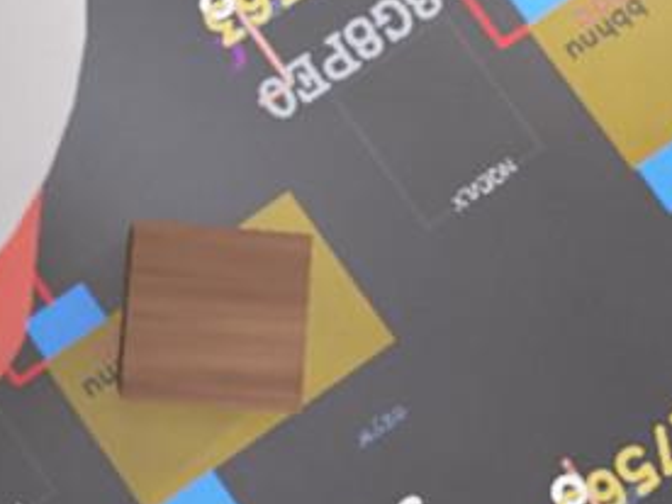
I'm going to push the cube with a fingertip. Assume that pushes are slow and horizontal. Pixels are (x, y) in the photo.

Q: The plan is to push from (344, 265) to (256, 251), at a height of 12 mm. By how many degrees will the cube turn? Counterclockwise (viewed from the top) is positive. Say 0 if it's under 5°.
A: 15
